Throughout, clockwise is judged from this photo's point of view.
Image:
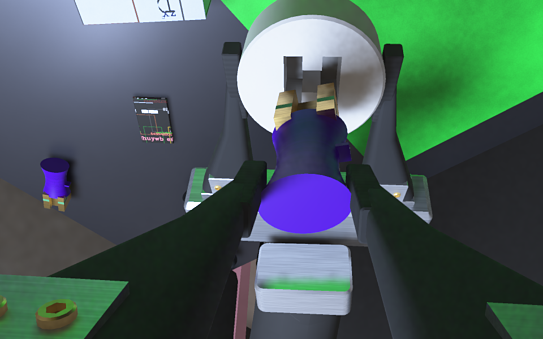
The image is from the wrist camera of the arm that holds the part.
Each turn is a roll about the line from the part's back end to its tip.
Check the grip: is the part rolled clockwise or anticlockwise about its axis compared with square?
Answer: anticlockwise
